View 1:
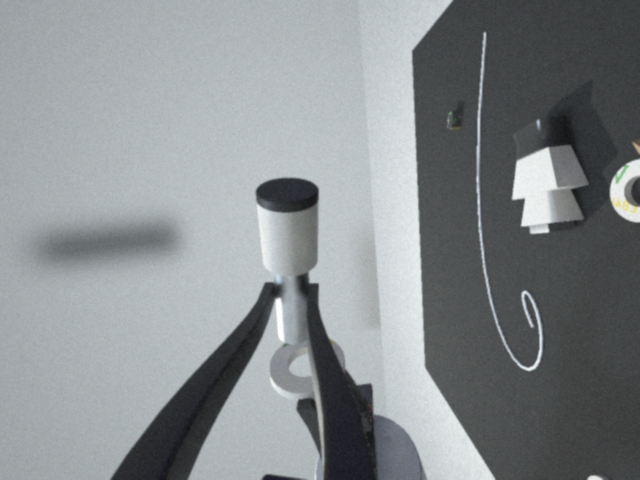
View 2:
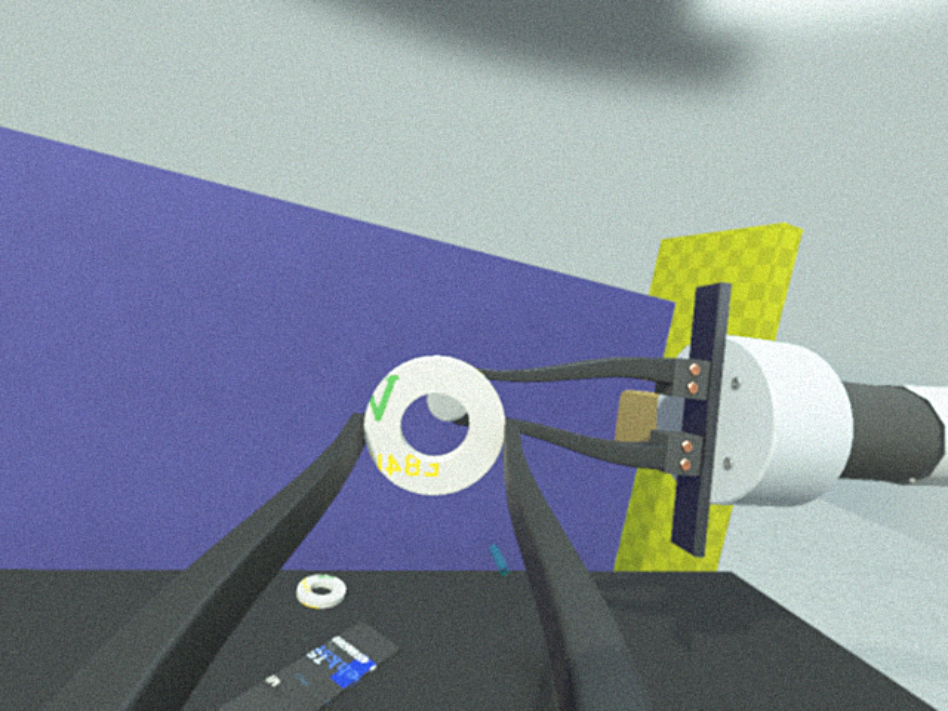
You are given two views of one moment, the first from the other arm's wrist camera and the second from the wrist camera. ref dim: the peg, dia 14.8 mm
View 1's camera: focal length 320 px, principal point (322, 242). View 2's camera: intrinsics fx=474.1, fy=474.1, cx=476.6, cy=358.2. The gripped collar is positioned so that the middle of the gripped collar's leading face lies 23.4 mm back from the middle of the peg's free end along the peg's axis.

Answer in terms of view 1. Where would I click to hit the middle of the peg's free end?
(294, 332)
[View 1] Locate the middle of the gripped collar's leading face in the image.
(306, 361)
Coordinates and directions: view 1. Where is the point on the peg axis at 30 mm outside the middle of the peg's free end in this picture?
(296, 371)
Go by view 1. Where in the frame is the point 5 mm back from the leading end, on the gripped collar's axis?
(307, 368)
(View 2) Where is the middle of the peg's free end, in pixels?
(448, 399)
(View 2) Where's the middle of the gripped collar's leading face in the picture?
(435, 423)
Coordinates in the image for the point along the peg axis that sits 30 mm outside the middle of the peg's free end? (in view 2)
(440, 407)
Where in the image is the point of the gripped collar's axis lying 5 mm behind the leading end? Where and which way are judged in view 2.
(435, 427)
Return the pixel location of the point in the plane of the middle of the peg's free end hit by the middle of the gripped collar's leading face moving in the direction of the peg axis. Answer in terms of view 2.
(442, 414)
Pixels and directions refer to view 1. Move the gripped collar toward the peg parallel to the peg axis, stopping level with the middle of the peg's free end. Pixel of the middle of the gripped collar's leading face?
(306, 329)
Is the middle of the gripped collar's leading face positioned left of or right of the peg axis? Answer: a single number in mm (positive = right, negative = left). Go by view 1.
5.6
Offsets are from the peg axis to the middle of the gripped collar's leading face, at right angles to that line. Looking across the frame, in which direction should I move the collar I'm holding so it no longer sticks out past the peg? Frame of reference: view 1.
To the left.
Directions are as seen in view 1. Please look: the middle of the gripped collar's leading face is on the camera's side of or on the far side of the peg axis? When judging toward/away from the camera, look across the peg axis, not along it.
Far side
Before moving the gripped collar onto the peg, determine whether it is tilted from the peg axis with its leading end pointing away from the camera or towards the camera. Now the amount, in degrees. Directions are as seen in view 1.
8 degrees away
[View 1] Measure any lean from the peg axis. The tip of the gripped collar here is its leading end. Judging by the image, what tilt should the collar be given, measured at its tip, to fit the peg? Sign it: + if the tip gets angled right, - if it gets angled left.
7°
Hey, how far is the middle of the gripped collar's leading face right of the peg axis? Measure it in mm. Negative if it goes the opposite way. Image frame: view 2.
-2.1
